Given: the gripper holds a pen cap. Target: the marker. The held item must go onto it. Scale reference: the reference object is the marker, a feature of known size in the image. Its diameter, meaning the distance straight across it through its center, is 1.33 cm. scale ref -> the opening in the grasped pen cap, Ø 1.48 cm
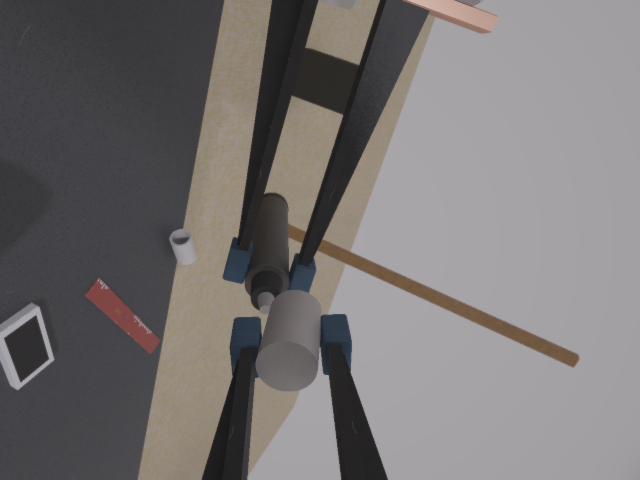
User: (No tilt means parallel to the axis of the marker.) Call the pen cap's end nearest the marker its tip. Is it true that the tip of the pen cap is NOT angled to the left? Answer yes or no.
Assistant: yes

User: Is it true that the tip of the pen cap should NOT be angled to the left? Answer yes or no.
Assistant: no

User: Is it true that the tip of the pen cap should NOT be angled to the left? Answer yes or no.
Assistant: no

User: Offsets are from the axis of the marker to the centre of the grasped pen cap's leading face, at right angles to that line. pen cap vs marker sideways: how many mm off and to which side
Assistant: 11.3 mm, right

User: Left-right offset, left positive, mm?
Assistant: -11.3 mm

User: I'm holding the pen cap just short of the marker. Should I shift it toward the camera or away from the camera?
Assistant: I should shift it away from the camera.

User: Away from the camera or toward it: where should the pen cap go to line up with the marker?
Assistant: Away from it
